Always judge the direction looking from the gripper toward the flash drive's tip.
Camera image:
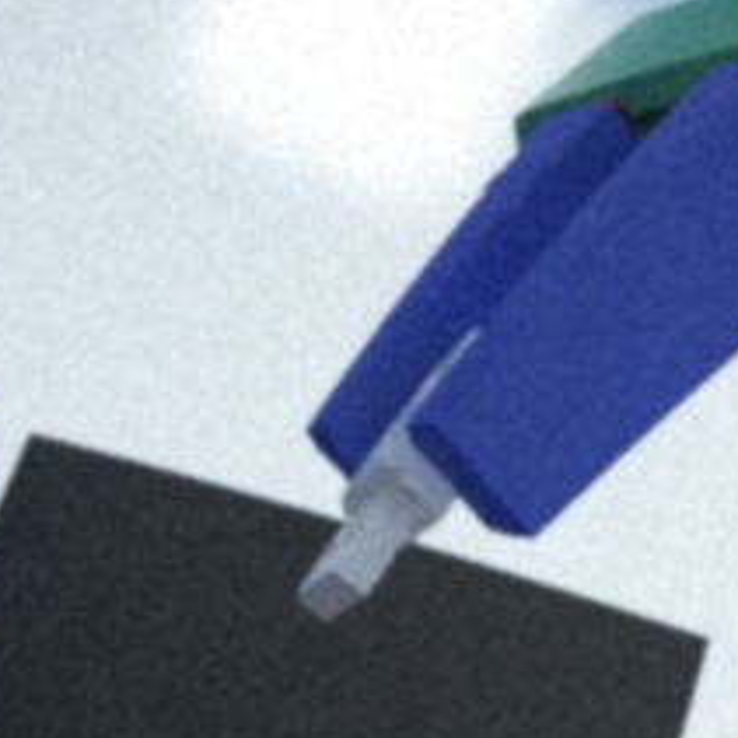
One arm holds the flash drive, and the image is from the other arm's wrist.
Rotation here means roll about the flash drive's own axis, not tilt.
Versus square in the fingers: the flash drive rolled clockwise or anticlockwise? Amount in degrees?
clockwise, 17°

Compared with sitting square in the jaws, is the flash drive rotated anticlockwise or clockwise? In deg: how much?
clockwise, 17°
